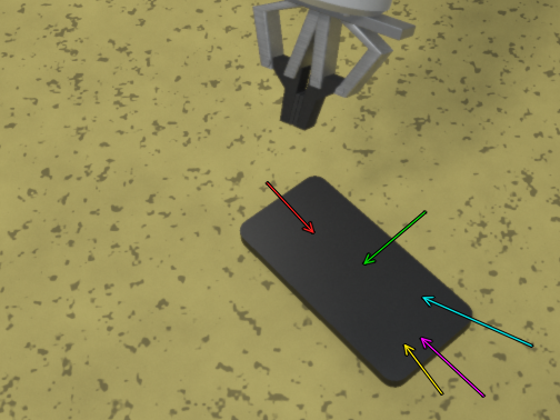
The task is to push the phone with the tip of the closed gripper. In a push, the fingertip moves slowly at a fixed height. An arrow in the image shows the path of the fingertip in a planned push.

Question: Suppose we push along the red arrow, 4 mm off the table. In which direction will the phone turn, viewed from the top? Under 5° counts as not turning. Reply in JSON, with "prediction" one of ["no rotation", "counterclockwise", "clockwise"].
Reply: {"prediction": "no rotation"}
